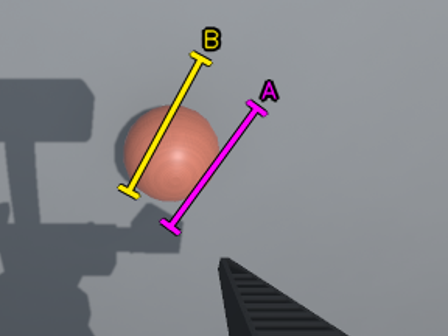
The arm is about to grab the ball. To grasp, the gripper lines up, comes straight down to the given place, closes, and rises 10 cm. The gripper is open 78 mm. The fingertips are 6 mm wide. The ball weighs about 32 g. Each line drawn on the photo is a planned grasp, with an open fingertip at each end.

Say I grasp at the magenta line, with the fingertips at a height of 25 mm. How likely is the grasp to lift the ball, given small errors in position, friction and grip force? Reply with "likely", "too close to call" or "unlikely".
unlikely
